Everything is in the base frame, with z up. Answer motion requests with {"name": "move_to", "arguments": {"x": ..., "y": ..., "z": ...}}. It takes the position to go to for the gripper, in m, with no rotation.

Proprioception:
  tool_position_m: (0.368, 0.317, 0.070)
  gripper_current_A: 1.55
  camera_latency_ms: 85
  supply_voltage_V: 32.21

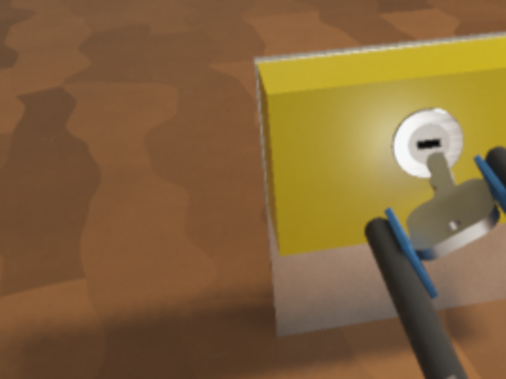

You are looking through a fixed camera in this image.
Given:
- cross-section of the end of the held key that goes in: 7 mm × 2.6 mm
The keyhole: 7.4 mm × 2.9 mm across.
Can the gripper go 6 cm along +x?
{"name": "move_to", "arguments": {"x": 0.428, "y": 0.317, "z": 0.070}}
